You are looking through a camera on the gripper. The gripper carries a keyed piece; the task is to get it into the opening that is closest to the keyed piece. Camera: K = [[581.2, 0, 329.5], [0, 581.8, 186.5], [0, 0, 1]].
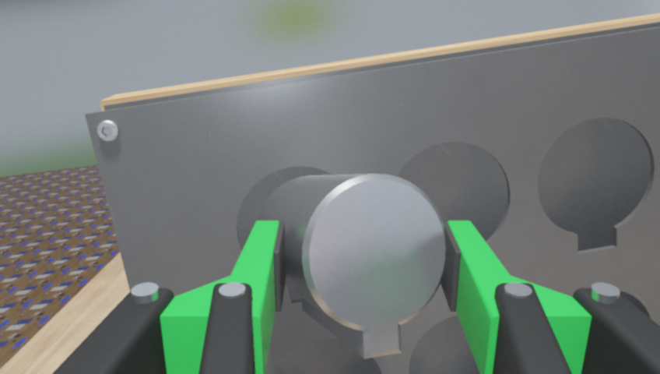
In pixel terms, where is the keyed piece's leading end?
[311, 232]
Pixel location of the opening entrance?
[300, 227]
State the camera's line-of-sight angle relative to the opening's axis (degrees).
19°
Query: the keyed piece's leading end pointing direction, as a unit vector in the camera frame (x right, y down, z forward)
[-0.32, -0.01, 0.95]
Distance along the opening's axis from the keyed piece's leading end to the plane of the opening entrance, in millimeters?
5.4 mm
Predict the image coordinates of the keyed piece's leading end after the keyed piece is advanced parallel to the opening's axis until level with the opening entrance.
[310, 226]
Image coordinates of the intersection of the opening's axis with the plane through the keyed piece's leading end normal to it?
[300, 233]
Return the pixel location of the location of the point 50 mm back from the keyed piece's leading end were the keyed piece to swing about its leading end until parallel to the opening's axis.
[326, 309]
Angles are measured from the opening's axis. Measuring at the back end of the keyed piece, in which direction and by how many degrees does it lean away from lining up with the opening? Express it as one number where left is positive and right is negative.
-15°
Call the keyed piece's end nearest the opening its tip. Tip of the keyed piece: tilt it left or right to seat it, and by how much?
Right by 15°
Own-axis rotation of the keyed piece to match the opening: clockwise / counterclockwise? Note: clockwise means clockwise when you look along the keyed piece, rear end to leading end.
Counterclockwise
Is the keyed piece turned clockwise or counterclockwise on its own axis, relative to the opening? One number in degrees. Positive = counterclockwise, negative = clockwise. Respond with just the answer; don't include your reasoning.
-8
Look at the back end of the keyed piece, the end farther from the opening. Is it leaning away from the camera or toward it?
Toward it
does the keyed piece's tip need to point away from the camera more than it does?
no
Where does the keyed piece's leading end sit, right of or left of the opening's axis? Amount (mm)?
Right, 3.1 mm
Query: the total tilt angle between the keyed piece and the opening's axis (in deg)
19°
